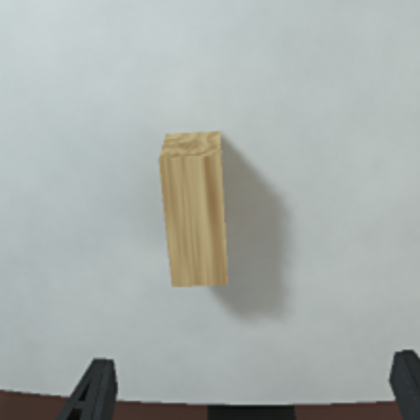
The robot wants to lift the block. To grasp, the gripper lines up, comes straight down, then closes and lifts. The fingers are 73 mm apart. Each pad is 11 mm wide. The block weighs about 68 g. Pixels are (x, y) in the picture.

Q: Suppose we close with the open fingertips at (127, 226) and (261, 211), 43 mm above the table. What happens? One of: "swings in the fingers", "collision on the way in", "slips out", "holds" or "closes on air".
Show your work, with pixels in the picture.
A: Way in: clear.
The fingers overlap it by 4 mm from their tips.
Width at the pads: 31 mm
Once gripped, the pads press on it head-on.
Weight: about 68 g
Center of mass: (196, 207), 2 mm horizontally from the middle of where it's gripped
The pads can hold that.
Answer: holds
